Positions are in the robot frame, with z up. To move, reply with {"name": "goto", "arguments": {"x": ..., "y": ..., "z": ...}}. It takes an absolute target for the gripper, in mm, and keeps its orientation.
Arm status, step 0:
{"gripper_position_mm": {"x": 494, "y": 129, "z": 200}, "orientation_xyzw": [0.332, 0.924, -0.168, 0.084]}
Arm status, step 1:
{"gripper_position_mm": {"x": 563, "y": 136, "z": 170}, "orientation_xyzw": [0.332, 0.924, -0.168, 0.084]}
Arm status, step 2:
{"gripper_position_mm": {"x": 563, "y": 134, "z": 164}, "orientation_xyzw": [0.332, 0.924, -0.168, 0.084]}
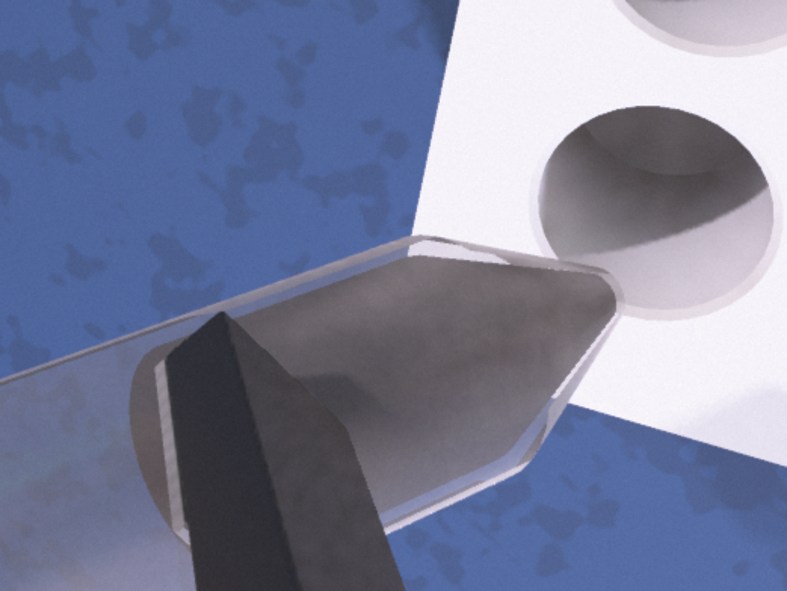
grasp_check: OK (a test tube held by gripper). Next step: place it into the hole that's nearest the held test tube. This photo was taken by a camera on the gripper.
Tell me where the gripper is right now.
{"x": 563, "y": 134, "z": 164}
